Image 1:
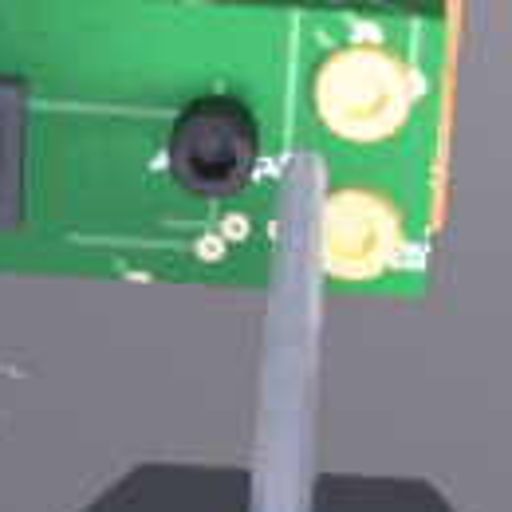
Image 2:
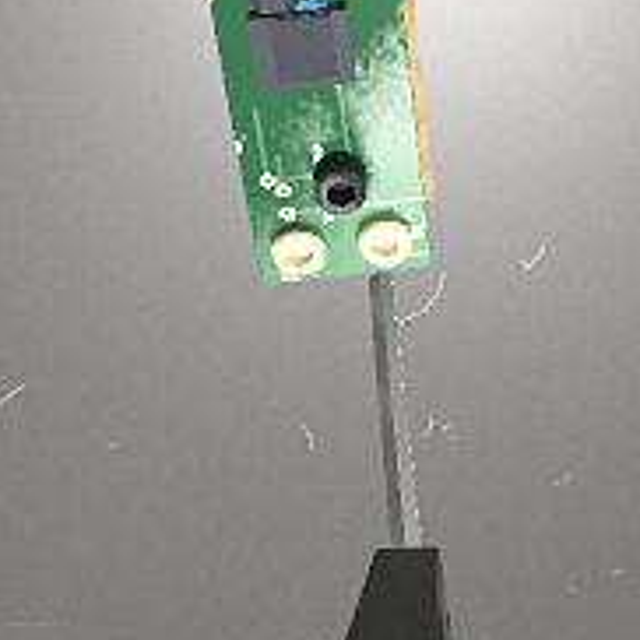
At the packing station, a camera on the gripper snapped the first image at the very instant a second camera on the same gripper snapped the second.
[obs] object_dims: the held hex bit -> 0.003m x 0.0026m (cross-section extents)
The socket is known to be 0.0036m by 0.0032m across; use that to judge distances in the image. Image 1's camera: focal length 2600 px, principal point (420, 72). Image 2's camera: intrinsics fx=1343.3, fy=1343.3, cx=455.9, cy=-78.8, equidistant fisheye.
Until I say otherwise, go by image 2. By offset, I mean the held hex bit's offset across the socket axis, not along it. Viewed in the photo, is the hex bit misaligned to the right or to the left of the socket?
Right
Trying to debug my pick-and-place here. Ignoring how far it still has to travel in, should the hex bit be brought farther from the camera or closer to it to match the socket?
Closer
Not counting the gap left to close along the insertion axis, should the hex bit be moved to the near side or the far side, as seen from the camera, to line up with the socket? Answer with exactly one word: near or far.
near
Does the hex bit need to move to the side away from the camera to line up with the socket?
No
